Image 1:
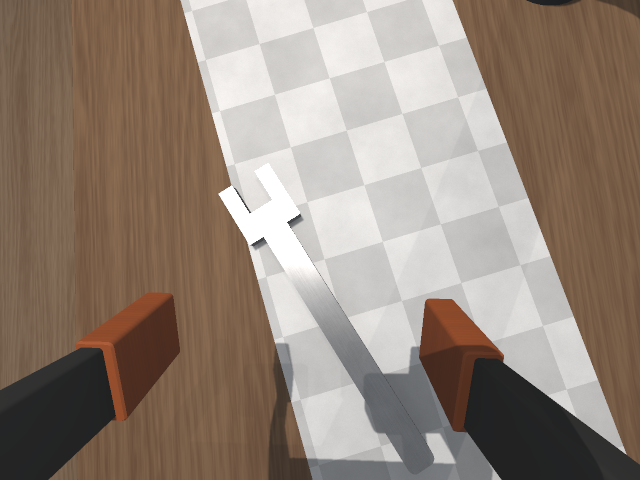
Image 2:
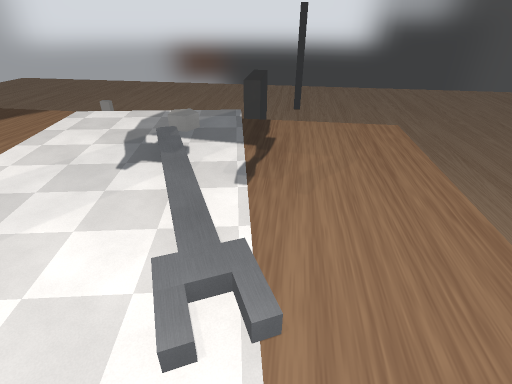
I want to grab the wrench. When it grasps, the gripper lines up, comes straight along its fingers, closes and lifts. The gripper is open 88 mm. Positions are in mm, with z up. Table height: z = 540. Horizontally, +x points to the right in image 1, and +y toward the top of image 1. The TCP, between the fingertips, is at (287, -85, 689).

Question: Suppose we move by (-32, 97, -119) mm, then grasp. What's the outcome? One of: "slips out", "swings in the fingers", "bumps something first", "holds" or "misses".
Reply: misses

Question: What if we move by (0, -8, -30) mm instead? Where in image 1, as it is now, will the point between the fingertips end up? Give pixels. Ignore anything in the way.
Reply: (304, 332)

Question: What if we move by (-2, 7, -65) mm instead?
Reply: (305, 292)
